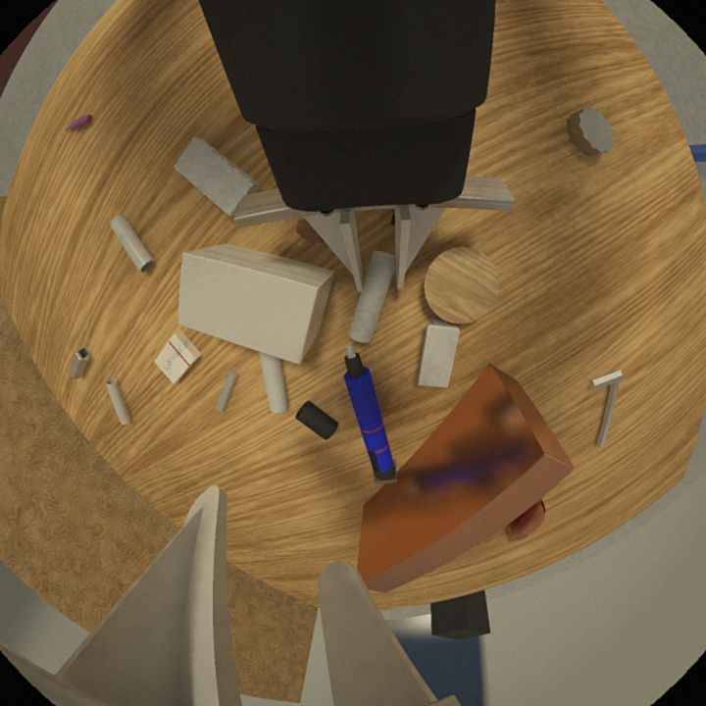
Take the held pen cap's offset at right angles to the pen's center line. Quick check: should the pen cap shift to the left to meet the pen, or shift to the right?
It should shift to the left.

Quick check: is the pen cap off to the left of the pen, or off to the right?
It's off to the right.

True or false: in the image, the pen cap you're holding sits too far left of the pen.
False

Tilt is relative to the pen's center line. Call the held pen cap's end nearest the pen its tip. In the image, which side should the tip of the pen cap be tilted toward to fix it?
Right

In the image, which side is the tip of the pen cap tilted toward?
Left

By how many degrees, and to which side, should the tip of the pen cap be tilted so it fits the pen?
29.5° to the right

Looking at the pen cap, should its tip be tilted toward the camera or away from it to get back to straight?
toward
